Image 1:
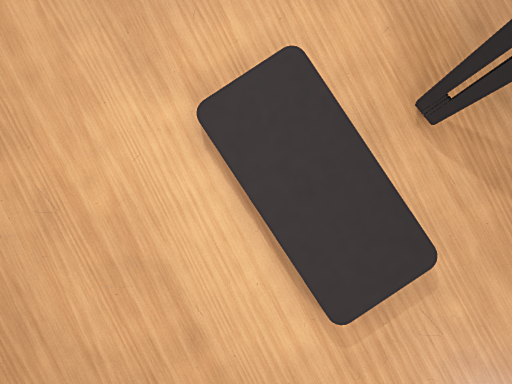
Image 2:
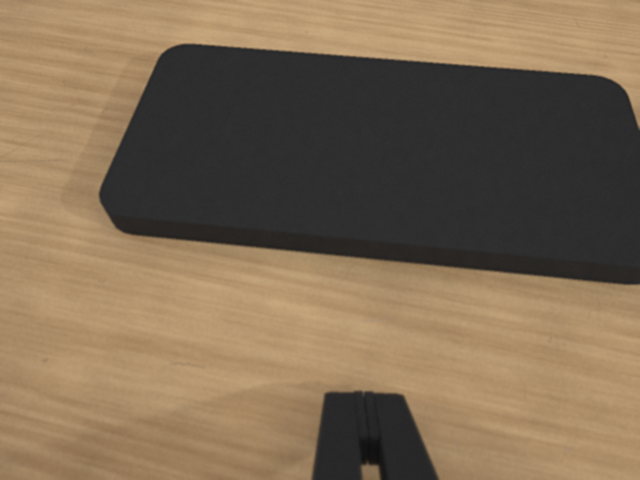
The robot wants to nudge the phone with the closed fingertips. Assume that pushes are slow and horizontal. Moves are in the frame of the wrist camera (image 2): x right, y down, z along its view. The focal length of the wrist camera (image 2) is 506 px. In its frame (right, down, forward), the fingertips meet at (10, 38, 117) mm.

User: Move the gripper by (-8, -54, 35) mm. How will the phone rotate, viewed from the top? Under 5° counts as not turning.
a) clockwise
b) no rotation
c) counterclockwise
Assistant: a

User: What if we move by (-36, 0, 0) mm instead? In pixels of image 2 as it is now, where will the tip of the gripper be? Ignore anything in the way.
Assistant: (205, 403)

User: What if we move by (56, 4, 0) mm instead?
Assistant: (603, 422)
